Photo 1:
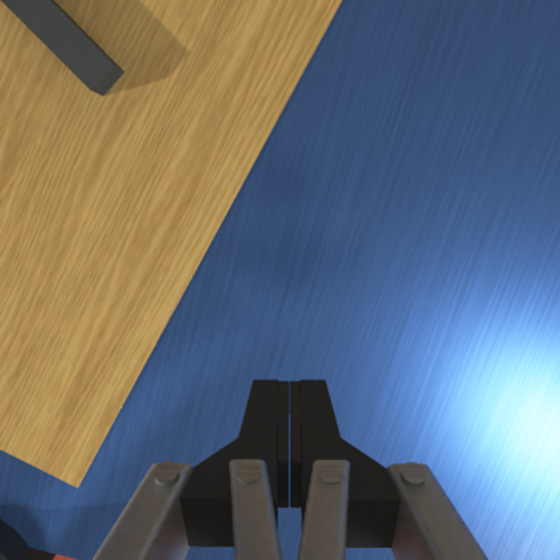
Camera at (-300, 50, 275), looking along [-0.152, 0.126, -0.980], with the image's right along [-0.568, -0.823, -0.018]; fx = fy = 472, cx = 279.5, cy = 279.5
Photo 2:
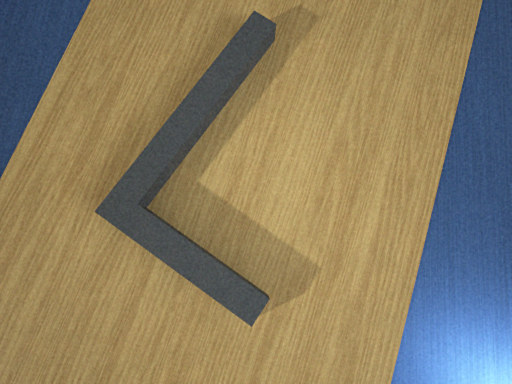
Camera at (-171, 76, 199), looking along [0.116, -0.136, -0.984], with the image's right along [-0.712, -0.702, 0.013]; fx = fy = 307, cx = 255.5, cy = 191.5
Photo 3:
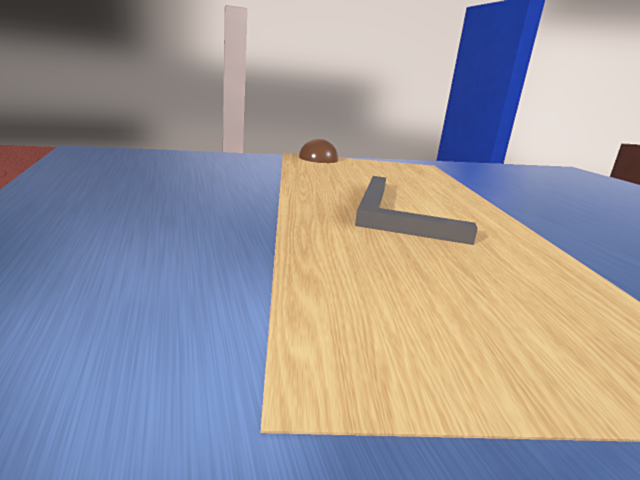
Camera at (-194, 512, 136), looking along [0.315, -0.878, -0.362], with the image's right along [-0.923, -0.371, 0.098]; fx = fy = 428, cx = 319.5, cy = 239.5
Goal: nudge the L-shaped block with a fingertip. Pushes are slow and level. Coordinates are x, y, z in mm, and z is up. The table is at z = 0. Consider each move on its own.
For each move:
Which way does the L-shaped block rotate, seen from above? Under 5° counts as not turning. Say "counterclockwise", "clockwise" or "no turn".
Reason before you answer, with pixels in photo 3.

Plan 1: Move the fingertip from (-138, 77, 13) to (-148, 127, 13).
Center of mass: (389, 207)
Path: (414, 210) to (415, 226)
Looking along the push, its line passes 26 mm left of the center of mass.
Pushing on the left turns it clockwise.
Answer: clockwise

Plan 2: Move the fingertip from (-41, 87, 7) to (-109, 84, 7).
Center of mass: (389, 207)
Path: (324, 200) to (384, 211)
Looking along the push, its line passes 17 mm right of the center of mass.
Pushing on the right turns it counterclockwise.
Answer: counterclockwise

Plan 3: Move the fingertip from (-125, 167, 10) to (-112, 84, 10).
Center of mass: (389, 207)
Path: (380, 236) to (388, 210)
The line of the push goes through the center of mass.
That leaves almost no lever to turn it.
Answer: no turn
